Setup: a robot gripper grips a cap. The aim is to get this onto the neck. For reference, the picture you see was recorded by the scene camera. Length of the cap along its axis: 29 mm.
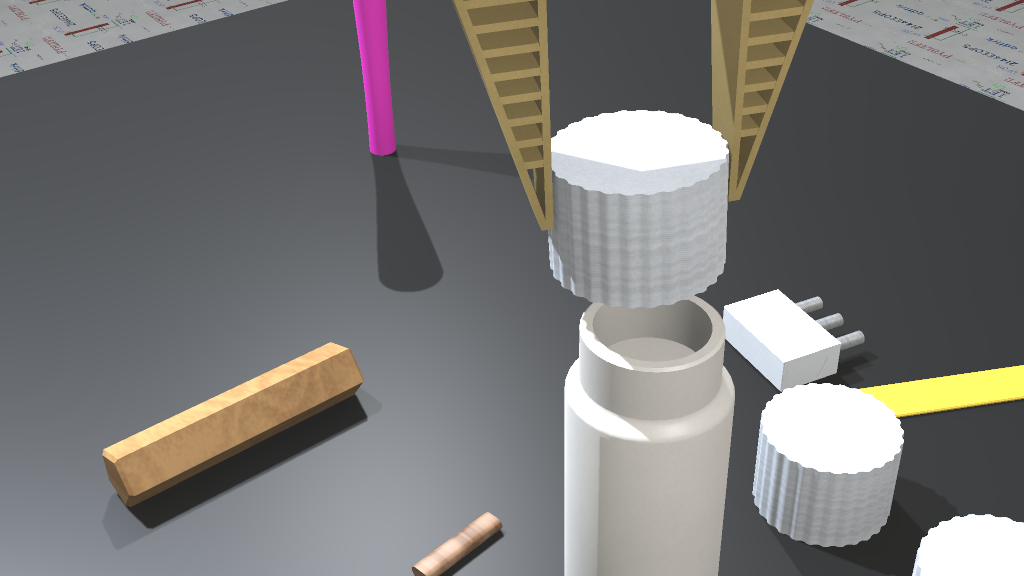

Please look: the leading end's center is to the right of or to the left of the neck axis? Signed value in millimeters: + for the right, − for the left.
-4.2
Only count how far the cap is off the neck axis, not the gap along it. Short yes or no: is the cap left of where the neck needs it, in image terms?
Yes
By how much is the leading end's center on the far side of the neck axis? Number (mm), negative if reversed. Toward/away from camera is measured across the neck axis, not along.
10.0
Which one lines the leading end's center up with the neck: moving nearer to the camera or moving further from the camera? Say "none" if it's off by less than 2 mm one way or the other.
nearer
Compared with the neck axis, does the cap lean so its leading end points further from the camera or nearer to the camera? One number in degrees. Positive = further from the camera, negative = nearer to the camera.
-1
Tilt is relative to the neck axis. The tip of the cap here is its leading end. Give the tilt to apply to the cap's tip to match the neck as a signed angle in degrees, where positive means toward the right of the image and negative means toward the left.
-2°
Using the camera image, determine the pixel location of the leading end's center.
(637, 259)
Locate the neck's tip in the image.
(652, 325)
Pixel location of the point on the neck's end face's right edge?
(722, 328)
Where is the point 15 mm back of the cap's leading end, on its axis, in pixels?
(636, 204)
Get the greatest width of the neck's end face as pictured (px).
140
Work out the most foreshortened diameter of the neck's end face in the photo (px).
81
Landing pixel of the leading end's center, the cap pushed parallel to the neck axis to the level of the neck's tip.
(635, 300)
